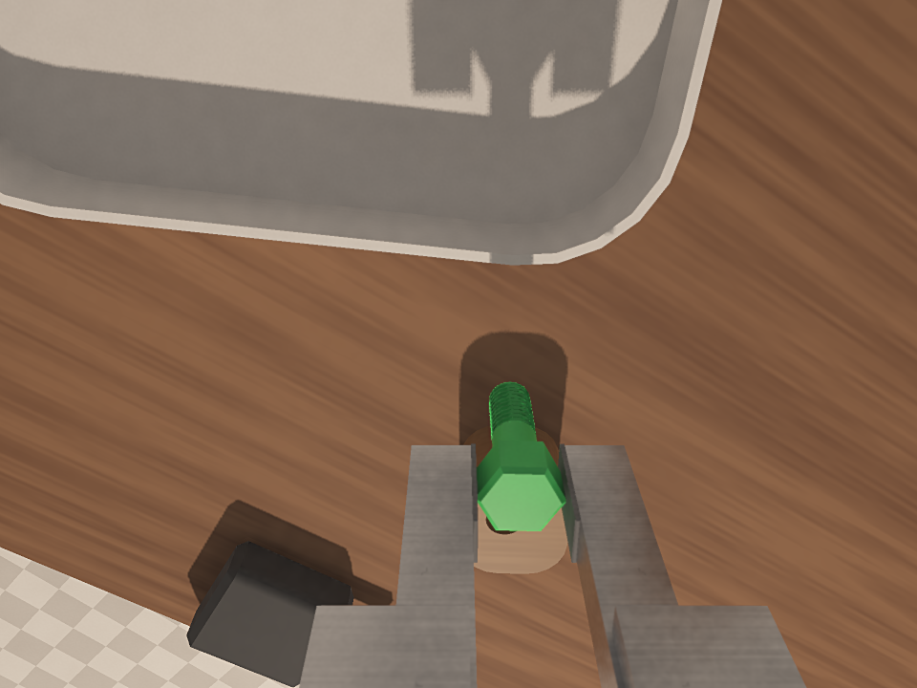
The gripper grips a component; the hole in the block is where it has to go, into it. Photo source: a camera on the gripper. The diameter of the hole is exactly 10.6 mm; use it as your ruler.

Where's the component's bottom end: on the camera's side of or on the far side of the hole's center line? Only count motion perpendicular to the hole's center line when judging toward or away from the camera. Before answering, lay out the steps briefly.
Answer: Tip at (509, 398), hole at (505, 519)
Gap along the axis ≈ 7.4 mm
Pushed straight in, it lands at (507, 383)
Its miss has a component of 135.3 px towards the camera
Scale that way ≈ 3.15 px/mm
Offset = 135.3 / 3.15 = 43.0 mm
=> camera's side
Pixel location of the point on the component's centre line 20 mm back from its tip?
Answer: (514, 446)
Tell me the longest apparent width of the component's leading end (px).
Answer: 40
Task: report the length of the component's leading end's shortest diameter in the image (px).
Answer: 34
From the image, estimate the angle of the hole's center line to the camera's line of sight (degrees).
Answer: 40
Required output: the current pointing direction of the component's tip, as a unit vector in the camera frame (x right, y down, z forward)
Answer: [0.00, -0.45, 0.89]
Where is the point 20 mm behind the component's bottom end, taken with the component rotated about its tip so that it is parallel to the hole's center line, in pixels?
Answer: (514, 446)
